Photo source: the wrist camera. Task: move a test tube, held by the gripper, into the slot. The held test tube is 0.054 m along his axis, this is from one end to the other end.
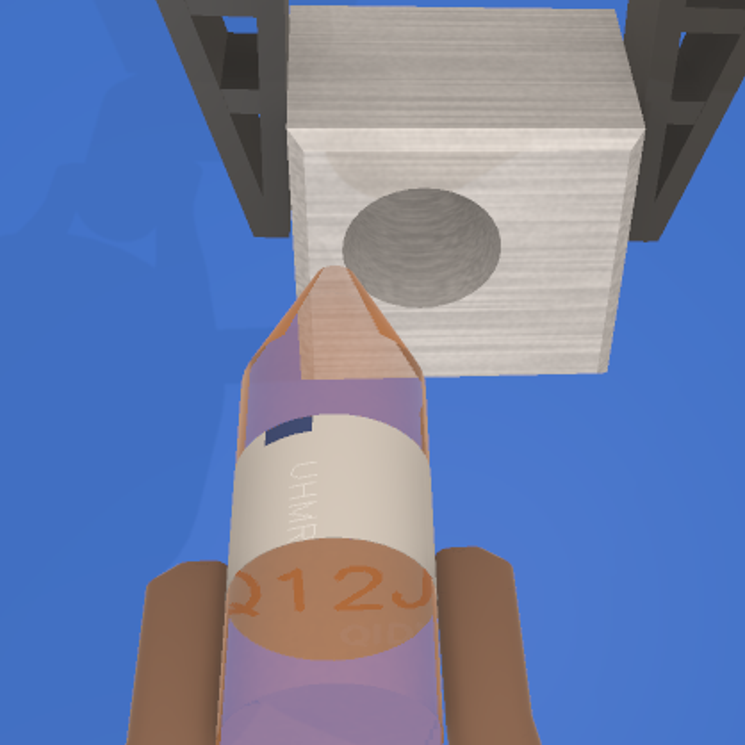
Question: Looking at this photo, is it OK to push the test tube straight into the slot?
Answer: No. Shift the test tube 9.7 mm right and 10.1 mm away from the camera. Then slide it straight in.
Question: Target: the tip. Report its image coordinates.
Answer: (335, 281)
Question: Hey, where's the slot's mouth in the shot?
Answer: (422, 250)
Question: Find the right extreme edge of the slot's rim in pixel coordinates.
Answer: (501, 247)
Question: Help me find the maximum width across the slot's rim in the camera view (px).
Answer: 159 px
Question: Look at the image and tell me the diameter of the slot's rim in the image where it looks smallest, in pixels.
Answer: 119 px
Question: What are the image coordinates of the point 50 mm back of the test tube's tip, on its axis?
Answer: (331, 697)
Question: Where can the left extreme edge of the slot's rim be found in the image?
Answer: (342, 253)
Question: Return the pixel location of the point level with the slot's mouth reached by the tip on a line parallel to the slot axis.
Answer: (334, 185)
